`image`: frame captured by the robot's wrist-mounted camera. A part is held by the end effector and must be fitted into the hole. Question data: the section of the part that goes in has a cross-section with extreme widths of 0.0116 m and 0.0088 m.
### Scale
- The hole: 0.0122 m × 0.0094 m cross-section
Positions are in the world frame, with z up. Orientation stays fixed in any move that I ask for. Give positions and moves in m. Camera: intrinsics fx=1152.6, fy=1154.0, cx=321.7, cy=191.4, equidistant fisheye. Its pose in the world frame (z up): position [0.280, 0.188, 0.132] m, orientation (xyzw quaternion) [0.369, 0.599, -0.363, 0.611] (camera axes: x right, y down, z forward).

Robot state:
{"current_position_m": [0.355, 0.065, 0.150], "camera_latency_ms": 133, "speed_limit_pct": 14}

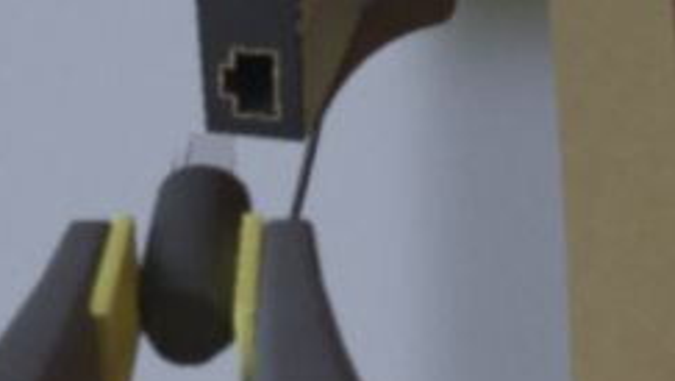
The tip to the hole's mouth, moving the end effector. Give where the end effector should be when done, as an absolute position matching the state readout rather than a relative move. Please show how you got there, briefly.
Now at [0.355, 0.065, 0.150]
Move by [-0.003, -0.025, -0.005]
x: 0.355 - 0.003 = 0.352
y: 0.065 - 0.025 = 0.040
z: 0.150 - 0.005 = 0.145
So: [0.352, 0.040, 0.145]
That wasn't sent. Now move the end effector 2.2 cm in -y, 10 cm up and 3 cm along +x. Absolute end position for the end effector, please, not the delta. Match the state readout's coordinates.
[0.385, 0.043, 0.250]
